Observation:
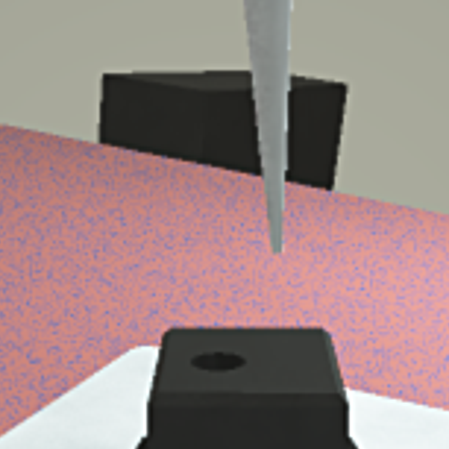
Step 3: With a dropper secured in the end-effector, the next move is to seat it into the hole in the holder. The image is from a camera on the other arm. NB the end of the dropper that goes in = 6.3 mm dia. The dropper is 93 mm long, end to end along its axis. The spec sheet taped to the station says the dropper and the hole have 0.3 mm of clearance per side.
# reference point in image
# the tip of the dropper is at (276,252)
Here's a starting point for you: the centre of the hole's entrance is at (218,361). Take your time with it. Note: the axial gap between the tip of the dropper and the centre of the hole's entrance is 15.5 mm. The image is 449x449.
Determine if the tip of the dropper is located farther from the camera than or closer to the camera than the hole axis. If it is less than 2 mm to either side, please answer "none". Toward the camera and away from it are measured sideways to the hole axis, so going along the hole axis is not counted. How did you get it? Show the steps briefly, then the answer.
Leading end at (276,252), hole at (218,361)
Gap along the axis ≈ 15.5 mm
Pushed straight in, it lands at (275,380)
Its miss has a component of 18.4 px closer to the camera
Scale that way ≈ 2.76 px/mm
Offset = 18.4 / 2.76 = 6.7 mm
=> closer
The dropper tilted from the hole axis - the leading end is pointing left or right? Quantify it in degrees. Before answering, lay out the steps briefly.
Leading end at (276,252)
20 mm back along its center line: (270,70)
If it were straight, that would be at (279,69)
The difference has a component of 9.3 px left
At about 9.39 px/mm, that's 9.3 / 9.39 = 1.0 mm
Its rear end leans asin(1.0 / 20) = 3° that way, so its leading end points right
=> right, 3°
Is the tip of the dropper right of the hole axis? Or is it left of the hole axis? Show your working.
Leading end at (276,252), hole at (218,361)
Gap along the axis ≈ 15.5 mm
Pushed straight in, it lands at (275,380)
Its miss has a component of 57.1 px right
Scale that way ≈ 8.25 px/mm
Offset = 57.1 / 8.25 = 6.9 mm
=> right
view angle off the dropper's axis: 74°
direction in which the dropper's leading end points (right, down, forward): [0.05, 0.92, 0.38]
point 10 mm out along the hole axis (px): (217,283)
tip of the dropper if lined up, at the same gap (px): (217,239)
